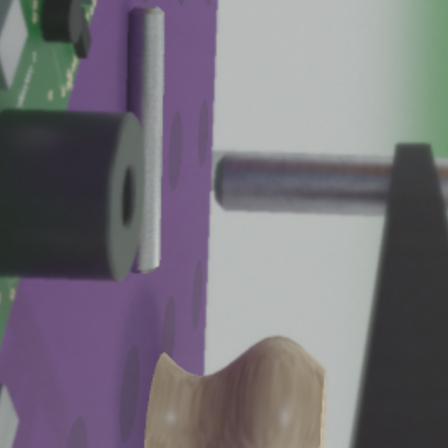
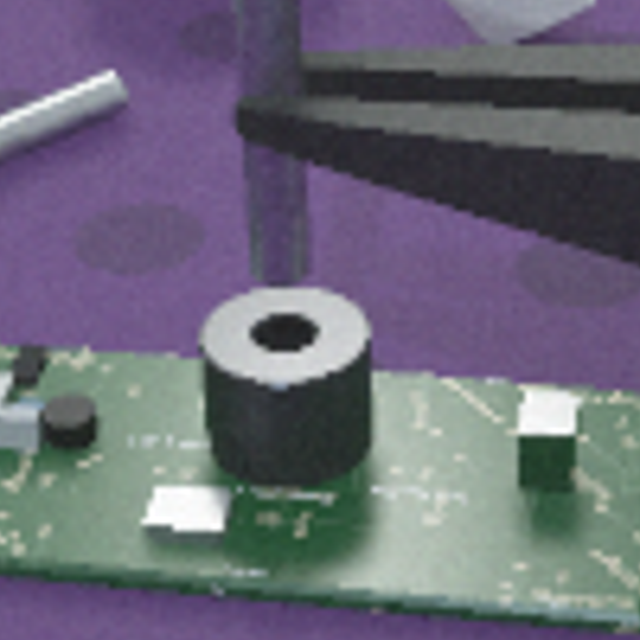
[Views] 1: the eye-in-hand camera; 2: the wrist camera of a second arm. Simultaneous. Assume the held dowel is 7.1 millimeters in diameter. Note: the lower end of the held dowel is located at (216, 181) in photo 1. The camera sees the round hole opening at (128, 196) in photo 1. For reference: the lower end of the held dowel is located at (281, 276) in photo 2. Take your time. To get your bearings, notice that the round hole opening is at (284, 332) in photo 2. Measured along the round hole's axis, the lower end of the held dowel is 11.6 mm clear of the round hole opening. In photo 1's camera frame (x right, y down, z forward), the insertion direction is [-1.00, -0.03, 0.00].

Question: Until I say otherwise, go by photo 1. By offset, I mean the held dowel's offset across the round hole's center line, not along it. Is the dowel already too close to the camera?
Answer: Yes
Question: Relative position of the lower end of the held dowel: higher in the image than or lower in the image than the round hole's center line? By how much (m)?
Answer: Higher, 0.0022 m
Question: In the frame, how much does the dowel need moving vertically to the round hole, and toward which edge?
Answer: 2.2 mm, toward the bottom edge
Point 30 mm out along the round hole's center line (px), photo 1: (367, 204)
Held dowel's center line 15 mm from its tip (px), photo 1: (339, 185)
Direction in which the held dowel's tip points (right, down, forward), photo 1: [-1.00, -0.03, 0.00]
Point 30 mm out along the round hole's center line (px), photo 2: (273, 116)
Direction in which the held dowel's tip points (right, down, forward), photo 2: [0.00, 0.77, 0.63]
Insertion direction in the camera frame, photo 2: [0.00, 0.77, 0.63]
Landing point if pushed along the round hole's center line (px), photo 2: (285, 357)
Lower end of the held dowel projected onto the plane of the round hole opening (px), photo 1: (122, 178)
